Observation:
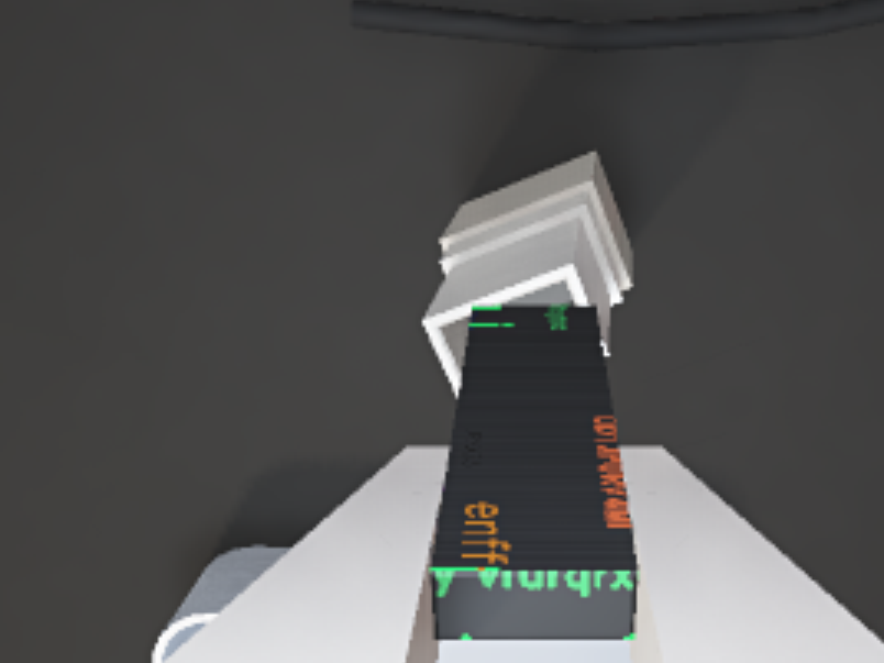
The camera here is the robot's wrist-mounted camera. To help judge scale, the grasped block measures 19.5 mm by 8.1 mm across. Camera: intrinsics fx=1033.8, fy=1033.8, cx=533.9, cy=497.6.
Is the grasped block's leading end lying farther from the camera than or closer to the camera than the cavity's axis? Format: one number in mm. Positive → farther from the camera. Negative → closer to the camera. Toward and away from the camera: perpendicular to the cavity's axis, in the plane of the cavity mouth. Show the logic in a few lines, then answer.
Tip at [534, 328], cavity at [515, 338]
Gap along the axis ≈ 23.0 mm
Pushed straight in, it lands at [543, 287]
Its miss has a component of 56.3 px closer to the camera
Scale that way ≈ 5.29 px/mm
Offset = 56.3 / 5.29 = 10.6 mm
So: -10.6

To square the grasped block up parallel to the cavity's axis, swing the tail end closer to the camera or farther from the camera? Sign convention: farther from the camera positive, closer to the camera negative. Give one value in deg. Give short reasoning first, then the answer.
Tip at [534, 328]
50 mm back along its center line: [534, 477]
If it were straight, that would be at [502, 466]
The difference has a component of 3.3 px farther from the camera
At about 7.59 px/mm, that's 3.3 / 7.59 = 0.4 mm
Its tail end leans asin(0.4 / 50) = 0° that way
So: 0

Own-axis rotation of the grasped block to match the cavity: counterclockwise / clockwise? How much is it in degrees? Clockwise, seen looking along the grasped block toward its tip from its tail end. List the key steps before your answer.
Across its tip, its midline runs from [476, 328] to [592, 328]
Matched to the cavity, that would run from [481, 349] to [588, 307]
So it's rolled about 22° clockwise
So: Counterclockwise, 22°

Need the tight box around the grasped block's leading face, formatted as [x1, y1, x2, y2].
[475, 307, 593, 349]

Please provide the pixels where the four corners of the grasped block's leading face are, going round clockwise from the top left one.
[475, 307], [593, 307], [591, 349], [476, 349]

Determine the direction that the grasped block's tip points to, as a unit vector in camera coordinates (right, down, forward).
[0.00, -0.49, 0.87]

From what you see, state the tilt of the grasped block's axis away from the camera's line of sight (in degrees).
20°
